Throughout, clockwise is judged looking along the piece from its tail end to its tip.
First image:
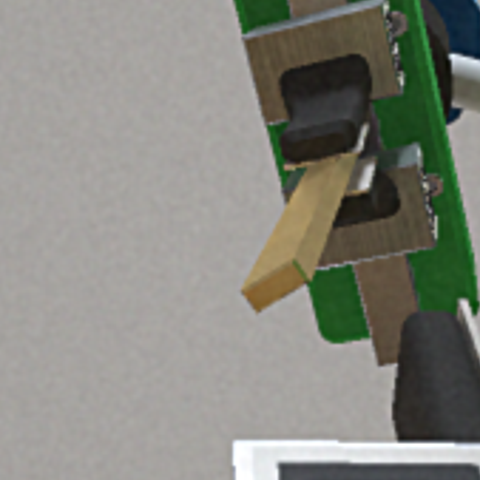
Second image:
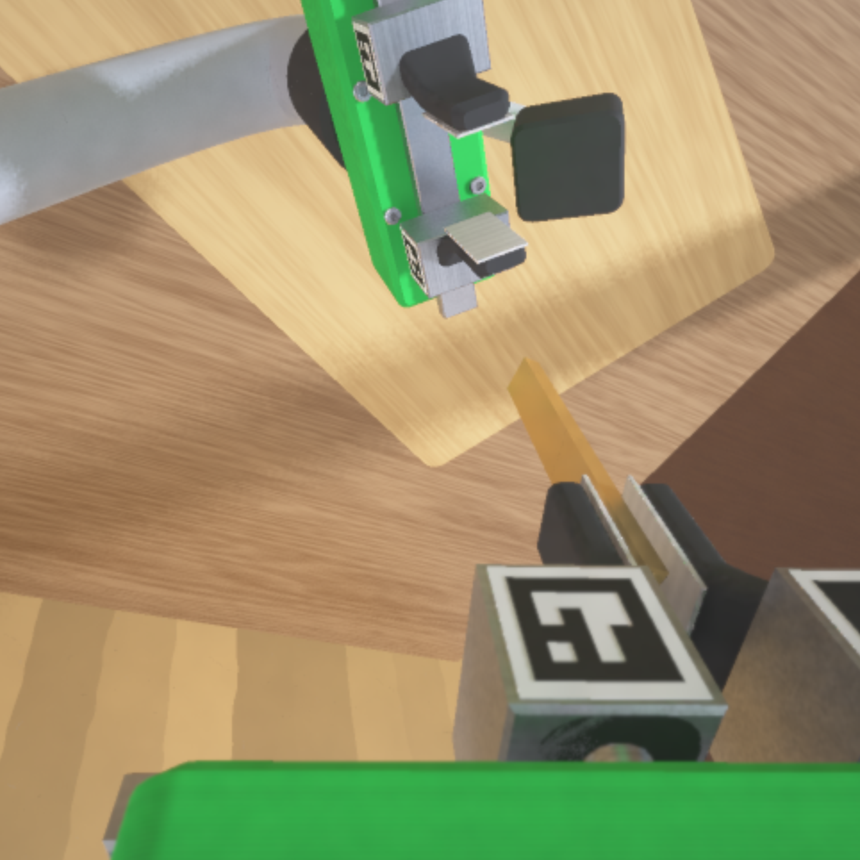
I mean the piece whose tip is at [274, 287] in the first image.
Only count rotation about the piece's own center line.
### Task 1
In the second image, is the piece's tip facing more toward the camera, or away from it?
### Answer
away

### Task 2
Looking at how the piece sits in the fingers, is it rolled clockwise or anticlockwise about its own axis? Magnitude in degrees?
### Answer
clockwise, 21°
